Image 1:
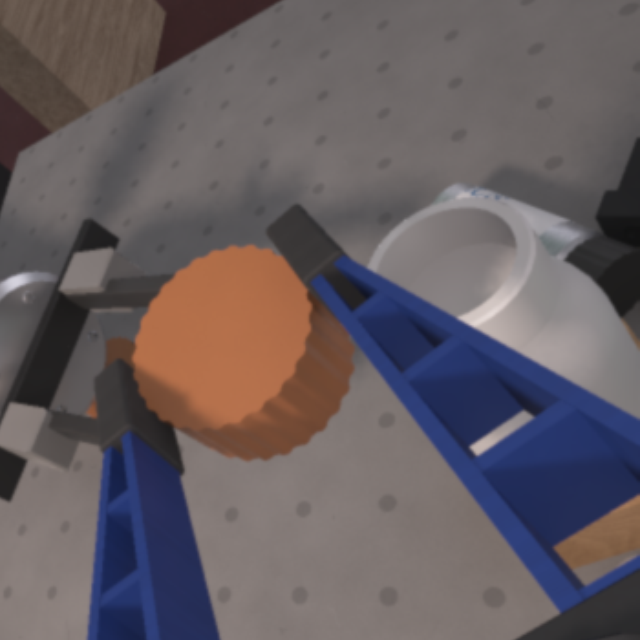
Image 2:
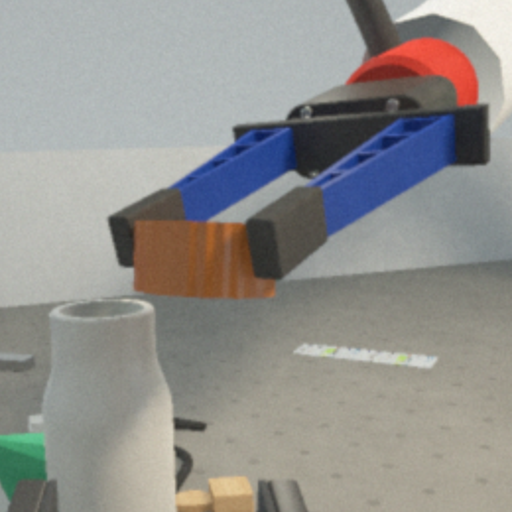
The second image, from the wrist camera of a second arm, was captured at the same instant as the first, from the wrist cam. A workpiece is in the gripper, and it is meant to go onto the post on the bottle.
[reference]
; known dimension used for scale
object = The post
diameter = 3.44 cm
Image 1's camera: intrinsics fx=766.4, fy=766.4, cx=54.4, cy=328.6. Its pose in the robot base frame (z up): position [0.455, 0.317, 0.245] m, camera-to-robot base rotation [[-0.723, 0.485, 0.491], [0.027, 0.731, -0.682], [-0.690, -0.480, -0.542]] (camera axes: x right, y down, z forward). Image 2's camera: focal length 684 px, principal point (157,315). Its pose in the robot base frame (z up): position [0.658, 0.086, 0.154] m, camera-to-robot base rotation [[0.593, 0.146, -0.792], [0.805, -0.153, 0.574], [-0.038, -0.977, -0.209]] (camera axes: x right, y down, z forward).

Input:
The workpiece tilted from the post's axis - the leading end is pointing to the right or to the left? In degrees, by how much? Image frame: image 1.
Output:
0°

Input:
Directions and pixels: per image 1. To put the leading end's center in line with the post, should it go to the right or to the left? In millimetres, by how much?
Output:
41.4 mm right

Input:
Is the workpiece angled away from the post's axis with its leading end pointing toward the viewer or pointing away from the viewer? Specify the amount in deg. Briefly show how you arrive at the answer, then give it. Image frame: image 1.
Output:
Leading end at (262,370)
10 mm back along its center line: (239,353)
If it were straight, that would be at (236,349)
The difference has a component of 4.3 px toward the viewer
At about 3.43 px/mm, that's 4.3 / 3.43 = 1.3 mm
Its top leans asin(1.3 / 10) = 7° that way, so its leading end points away from the viewer
So: 7° away
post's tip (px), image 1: (441,264)
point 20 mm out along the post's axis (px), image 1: (398,209)
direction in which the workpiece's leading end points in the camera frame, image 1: [0.65, 0.41, 0.64]
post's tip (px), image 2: (102,308)
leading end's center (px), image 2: (203,292)
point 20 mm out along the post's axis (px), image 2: (98,248)
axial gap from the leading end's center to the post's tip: 9.0 mm
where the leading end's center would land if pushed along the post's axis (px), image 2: (204,322)
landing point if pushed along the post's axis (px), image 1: (283,388)
